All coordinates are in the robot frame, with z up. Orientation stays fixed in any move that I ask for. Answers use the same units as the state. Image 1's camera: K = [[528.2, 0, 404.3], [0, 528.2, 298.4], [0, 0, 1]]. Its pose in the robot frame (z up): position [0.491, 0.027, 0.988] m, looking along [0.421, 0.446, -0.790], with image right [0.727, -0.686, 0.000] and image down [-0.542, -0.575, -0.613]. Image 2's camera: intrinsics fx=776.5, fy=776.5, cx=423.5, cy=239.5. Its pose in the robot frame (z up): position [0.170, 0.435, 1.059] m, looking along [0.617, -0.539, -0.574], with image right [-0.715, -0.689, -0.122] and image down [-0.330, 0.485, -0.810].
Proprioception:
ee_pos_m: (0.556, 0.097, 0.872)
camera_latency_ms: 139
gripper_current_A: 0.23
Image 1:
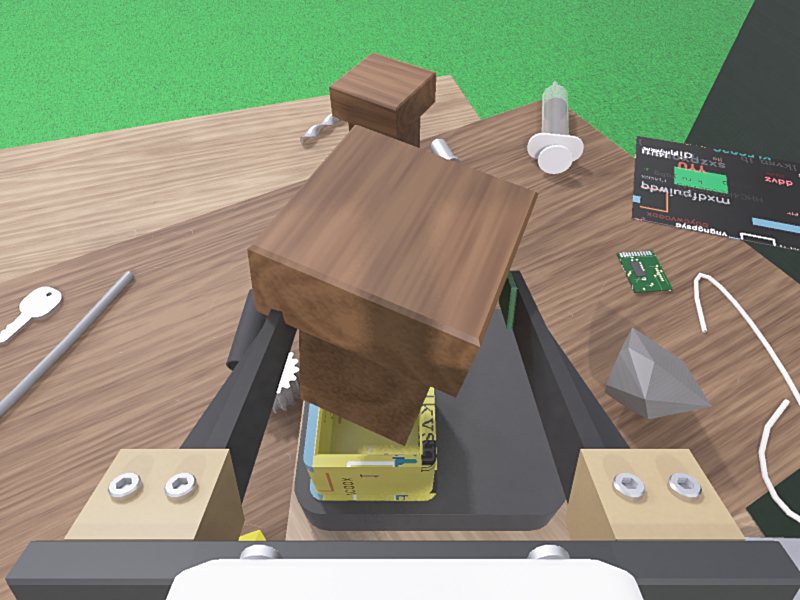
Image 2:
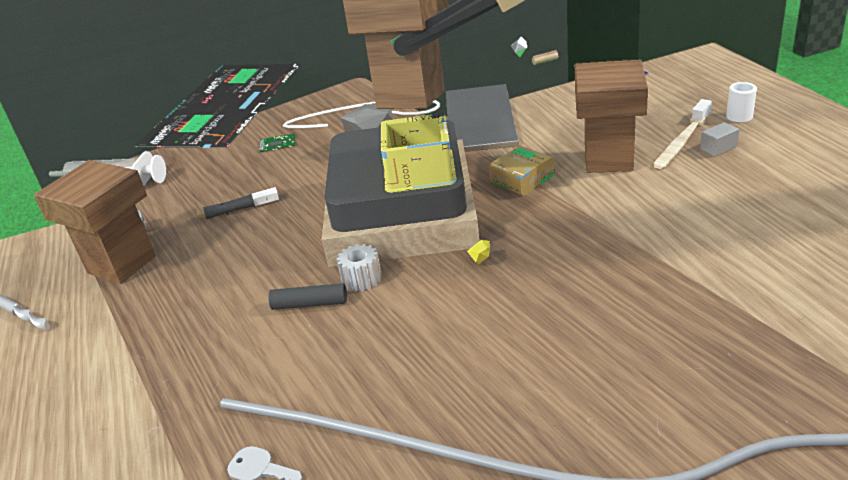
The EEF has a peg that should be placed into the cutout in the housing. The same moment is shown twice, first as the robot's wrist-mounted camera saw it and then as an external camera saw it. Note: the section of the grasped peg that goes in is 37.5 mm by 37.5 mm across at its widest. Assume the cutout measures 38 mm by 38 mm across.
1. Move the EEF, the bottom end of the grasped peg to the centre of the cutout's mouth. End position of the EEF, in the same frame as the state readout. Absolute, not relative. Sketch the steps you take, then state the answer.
Now at (0.556, 0.097, 0.872)
Move by (-0.001, 0.002, -0.024)
x: 0.556 - 0.001 = 0.555
y: 0.097 + 0.002 = 0.099
z: 0.872 - 0.024 = 0.848
=> (0.555, 0.099, 0.848)
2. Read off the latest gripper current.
0.23 A
